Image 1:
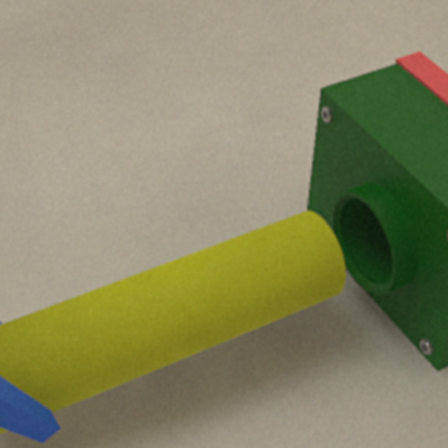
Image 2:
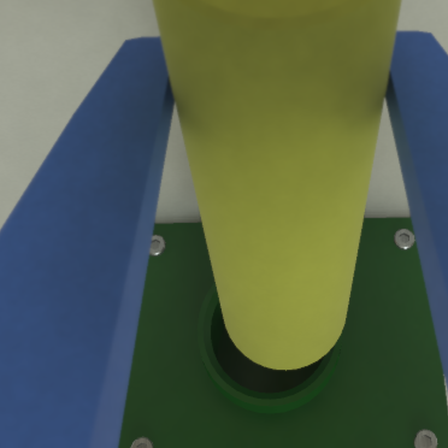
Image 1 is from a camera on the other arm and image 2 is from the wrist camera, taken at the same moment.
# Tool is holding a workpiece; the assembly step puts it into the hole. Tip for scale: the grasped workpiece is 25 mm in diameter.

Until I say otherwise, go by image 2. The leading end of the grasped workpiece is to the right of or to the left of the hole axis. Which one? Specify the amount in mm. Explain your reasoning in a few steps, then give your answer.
Leading end at x=284, y=303, hole at x=270, y=327
Gap along the axis ≈ 11.6 mm
Pushed straight in, it lands at x=285, y=319
Its miss has a component of 15.1 px to the right
Scale that way ≈ 4.74 px/mm
Offset = 15.1 / 4.74 = 3.2 mm
=> Right, 3.2 mm

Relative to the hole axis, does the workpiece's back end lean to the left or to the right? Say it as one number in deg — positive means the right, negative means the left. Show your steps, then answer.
Leading end at x=284, y=303
50 mm back along its center line: x=282, y=208
If it were straight, that would be at x=282, y=208
The difference has a component of 0.0 px to the right
At about 6.46 px/mm, that's 0.0 / 6.46 = 0.0 mm
Its back end leans asin(0.0 / 50) = 0° that way
=> 0

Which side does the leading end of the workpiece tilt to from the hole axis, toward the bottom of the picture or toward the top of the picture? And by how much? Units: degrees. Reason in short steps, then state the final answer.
Leading end at x=284, y=303
50 mm back along its center line: x=282, y=208
If it were straight, that would be at x=282, y=208
The difference has a component of 0.0 px toward the top of the picture
At about 6.19 px/mm, that's 0.0 / 6.19 = 0.0 mm
Its back end leans asin(0.0 / 50) = 0° that way
=> 0 degrees

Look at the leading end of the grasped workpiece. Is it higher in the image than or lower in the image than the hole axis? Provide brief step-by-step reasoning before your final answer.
Leading end at x=284, y=303, hole at x=270, y=327
Gap along the axis ≈ 11.6 mm
Pushed straight in, it lands at x=285, y=319
Its miss has a component of 7.1 px toward the top of the picture
Scale that way ≈ 4.91 px/mm
Offset = 7.1 / 4.91 = 1.4 mm
=> Higher
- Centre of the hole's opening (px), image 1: x=361, y=243
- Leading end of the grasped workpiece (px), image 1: x=319, y=253
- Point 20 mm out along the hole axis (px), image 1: x=301, y=267
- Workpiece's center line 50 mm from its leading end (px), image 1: x=158, y=316
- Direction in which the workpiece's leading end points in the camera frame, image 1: [0.88, -0.33, 0.35]
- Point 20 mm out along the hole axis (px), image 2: x=267, y=298
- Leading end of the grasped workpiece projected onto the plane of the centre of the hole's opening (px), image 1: x=354, y=240

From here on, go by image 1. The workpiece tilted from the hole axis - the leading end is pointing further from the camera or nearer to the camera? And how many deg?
0 degrees

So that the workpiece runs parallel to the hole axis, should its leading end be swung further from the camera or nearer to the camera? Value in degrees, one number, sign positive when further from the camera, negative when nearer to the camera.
0

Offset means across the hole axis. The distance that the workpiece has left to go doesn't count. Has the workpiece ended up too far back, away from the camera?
Yes
